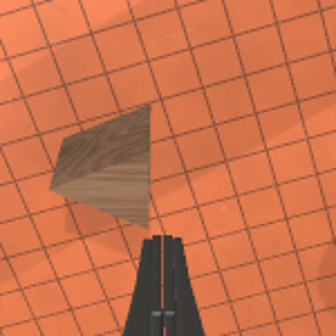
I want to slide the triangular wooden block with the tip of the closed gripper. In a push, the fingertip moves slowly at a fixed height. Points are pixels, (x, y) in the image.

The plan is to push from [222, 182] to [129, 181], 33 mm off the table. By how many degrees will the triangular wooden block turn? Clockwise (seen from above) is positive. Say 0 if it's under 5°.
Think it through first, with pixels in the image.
In the image, it goes mostly left.
The center of mass is at [118, 163]. Projected to the push's height, it's at [116, 181].
The push's line passes through the center of mass.
Pushing left, through the center of mass, slides it with almost no turn.
Answer: 0
